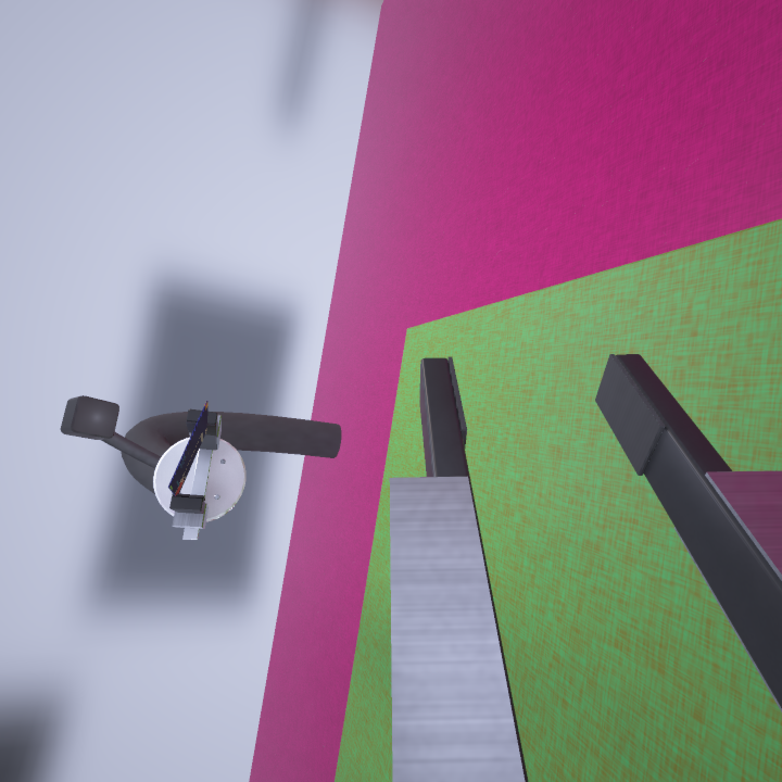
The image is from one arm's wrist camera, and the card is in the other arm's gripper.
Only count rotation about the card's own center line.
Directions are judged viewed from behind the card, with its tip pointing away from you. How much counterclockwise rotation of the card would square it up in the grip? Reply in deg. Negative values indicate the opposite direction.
-13
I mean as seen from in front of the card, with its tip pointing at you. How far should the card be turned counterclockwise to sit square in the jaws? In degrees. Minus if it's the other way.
+13
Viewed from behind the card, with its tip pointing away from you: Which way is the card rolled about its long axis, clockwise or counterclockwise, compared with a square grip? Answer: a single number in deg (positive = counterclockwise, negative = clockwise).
+13
